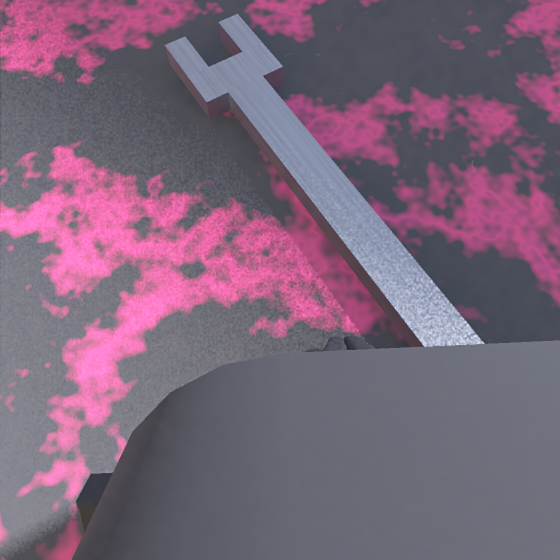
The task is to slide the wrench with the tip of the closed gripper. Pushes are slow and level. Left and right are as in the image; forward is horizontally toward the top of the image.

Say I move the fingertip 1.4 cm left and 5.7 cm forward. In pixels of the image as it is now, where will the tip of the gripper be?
(290, 168)

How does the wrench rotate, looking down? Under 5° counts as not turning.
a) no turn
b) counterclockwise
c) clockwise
a
